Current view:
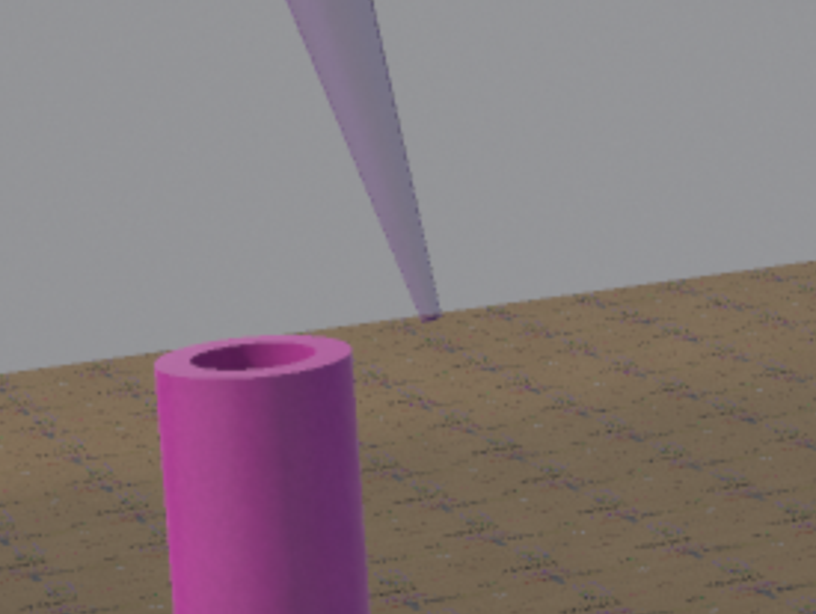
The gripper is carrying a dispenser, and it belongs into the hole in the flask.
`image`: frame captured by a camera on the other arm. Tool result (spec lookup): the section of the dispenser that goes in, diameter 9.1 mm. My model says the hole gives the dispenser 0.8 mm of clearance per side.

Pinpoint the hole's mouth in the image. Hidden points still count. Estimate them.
(253, 356)

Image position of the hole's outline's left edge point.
(189, 360)

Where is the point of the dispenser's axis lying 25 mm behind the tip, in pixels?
(345, 48)

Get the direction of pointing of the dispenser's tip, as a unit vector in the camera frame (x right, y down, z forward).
[0.30, 0.95, 0.11]

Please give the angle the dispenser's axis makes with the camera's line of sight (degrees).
79 degrees

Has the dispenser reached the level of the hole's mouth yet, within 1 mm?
Yes

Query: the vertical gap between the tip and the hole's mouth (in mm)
0 mm

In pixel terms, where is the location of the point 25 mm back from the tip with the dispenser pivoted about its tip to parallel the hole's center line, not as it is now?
(413, 36)

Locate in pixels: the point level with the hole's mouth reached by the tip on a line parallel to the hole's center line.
(432, 323)

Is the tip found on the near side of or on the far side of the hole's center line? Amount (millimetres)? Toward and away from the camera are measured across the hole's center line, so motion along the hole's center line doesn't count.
Far side, 8 mm

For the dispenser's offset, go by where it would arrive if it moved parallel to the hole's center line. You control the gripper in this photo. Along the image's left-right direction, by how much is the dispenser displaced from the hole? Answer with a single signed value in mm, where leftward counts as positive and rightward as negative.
-16 mm

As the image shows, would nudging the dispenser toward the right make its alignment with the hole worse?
Yes

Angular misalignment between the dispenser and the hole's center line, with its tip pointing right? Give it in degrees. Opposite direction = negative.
14
